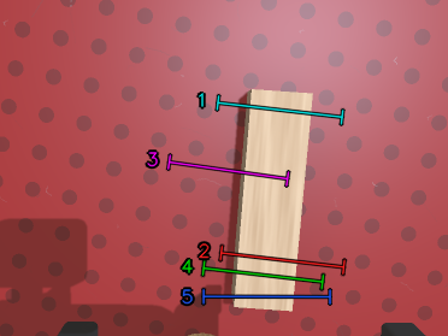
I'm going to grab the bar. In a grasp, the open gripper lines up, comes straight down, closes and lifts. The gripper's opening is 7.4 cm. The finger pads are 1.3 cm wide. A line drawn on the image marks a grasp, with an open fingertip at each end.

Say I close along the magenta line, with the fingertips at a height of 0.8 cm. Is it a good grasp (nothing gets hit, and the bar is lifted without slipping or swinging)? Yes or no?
No
